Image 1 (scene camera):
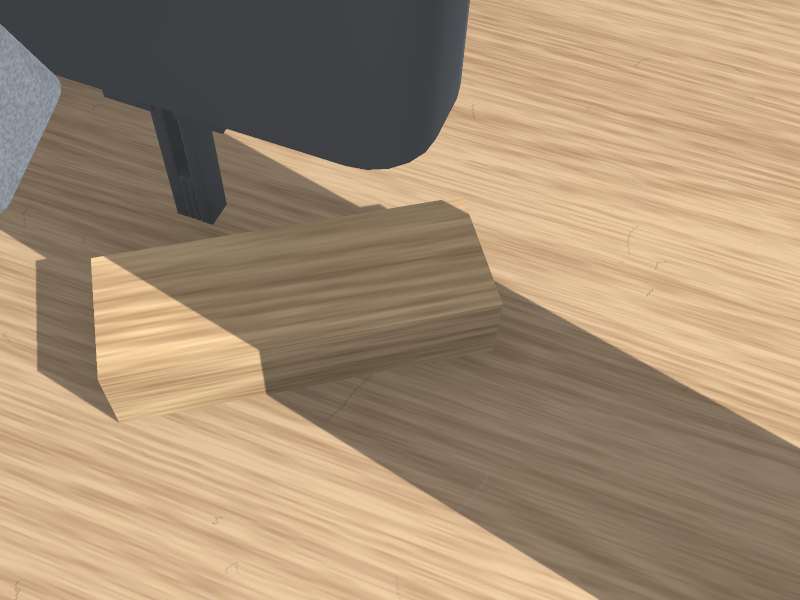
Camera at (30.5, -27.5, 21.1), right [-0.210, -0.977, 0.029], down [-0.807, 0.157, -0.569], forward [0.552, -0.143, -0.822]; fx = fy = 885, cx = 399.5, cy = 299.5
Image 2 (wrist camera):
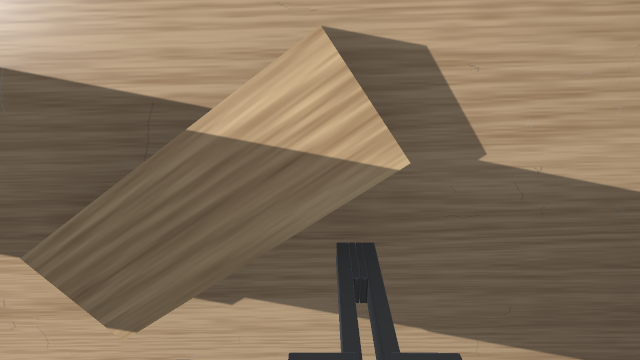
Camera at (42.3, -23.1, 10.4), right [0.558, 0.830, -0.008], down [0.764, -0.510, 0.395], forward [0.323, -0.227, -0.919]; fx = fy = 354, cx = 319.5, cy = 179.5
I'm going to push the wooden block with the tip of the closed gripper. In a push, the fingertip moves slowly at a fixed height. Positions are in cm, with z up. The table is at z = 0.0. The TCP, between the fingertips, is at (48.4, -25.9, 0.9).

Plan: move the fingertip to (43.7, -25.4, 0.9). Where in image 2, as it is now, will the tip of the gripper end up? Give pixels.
(280, 125)

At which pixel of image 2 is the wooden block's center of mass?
(214, 195)

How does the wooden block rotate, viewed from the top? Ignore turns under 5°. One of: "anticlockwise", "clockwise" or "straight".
anticlockwise
